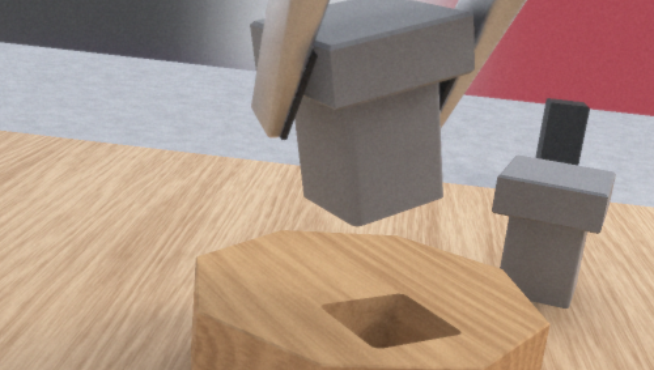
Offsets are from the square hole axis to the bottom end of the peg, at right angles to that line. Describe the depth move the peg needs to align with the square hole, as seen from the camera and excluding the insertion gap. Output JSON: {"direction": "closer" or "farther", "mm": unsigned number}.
{"direction": "closer", "mm": 11.9}

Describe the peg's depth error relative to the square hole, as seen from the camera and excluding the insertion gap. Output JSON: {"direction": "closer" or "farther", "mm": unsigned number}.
{"direction": "farther", "mm": 11.9}

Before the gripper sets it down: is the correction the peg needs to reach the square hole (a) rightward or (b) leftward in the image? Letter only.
a

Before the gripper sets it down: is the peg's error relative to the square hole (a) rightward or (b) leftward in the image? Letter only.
b

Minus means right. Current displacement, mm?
9.9 mm

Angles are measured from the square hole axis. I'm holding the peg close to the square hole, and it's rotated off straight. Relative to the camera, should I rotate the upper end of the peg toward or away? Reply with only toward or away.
away

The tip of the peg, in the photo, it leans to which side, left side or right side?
right

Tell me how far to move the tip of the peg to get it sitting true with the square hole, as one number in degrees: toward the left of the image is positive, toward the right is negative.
11°

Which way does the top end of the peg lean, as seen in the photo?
Left
